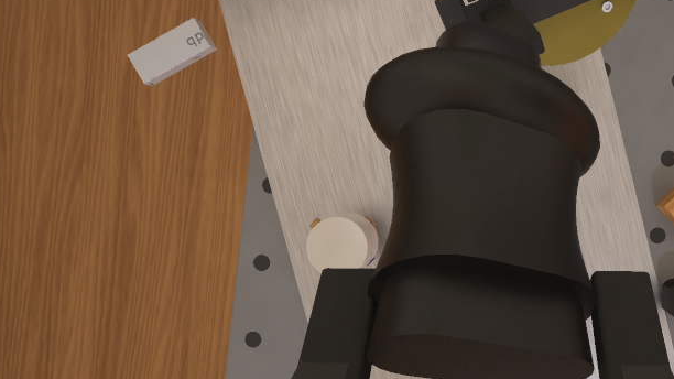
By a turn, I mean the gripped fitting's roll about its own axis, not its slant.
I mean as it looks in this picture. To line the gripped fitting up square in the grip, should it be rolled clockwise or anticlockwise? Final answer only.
anticlockwise
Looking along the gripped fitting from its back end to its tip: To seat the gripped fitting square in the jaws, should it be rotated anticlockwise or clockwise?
anticlockwise
